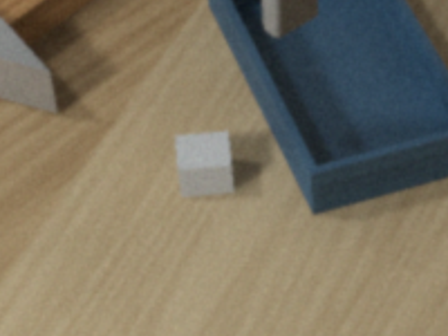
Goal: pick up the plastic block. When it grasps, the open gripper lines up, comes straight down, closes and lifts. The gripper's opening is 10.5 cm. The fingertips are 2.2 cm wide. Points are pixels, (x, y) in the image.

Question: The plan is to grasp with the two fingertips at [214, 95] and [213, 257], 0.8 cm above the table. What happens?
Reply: It's held firmly, and lifts cleanly.
